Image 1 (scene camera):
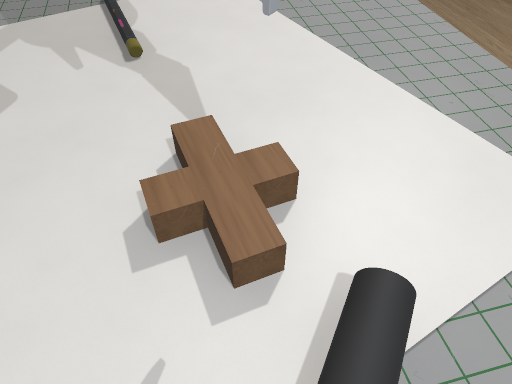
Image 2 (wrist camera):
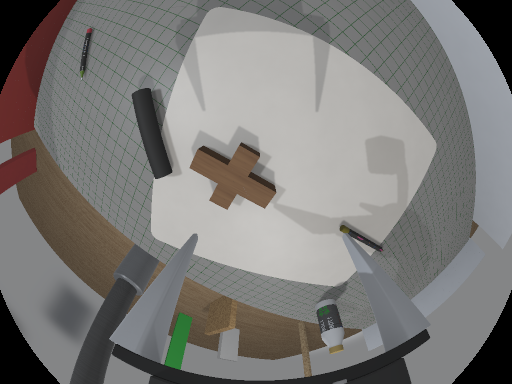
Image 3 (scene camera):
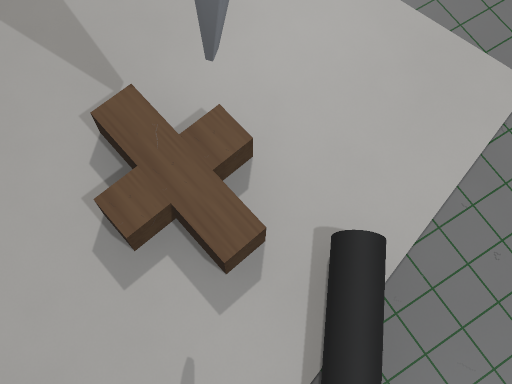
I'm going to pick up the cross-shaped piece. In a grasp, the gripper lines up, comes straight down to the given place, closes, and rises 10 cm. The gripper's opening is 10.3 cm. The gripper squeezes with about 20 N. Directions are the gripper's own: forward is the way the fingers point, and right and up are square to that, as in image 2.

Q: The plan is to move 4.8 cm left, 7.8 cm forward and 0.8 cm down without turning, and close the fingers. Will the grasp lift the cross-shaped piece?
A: No

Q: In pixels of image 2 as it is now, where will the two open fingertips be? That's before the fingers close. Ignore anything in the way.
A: [180, 194] and [270, 195]

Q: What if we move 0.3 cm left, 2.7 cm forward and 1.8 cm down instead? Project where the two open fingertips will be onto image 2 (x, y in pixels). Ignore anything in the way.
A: [206, 231] and [322, 232]
